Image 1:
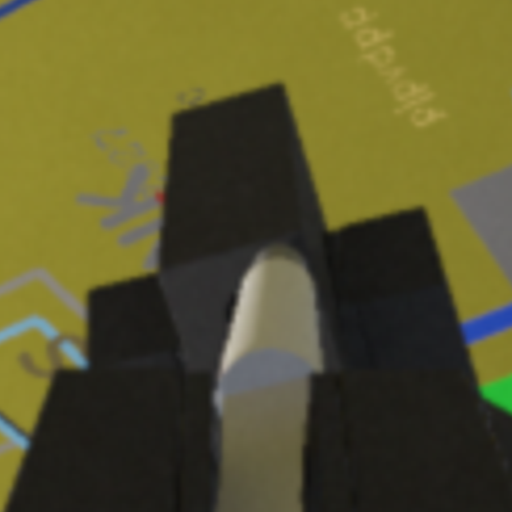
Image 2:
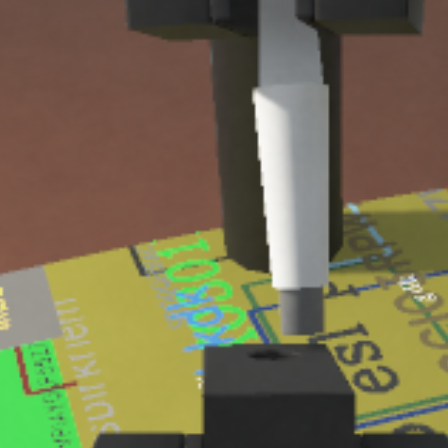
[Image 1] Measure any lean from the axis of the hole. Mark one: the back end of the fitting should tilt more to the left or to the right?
right

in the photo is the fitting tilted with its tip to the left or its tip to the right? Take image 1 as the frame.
right

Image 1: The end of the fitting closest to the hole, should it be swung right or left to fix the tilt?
It should be swung left.

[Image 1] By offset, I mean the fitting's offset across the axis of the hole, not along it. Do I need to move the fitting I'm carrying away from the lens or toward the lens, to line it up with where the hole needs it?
I need to move it away from the lens.

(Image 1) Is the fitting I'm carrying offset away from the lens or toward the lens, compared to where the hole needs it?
It's offset toward the lens.

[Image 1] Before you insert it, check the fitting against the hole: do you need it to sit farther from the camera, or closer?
Farther

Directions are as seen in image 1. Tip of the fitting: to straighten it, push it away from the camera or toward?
Toward

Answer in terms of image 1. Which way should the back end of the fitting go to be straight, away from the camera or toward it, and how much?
Away from the camera, 2 degrees.

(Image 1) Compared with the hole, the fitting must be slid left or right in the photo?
Left

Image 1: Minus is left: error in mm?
3 mm

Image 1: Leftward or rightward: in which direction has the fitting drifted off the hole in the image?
Rightward
